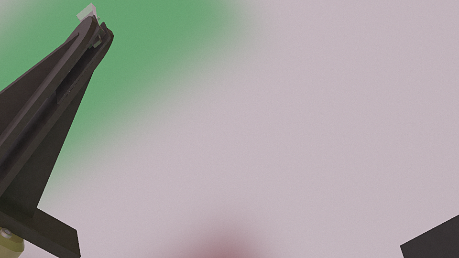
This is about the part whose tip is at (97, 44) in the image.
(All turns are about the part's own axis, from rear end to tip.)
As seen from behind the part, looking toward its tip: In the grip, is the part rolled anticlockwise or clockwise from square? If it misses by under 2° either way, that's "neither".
Anticlockwise

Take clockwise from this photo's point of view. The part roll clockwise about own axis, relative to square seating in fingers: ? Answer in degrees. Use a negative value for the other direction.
12
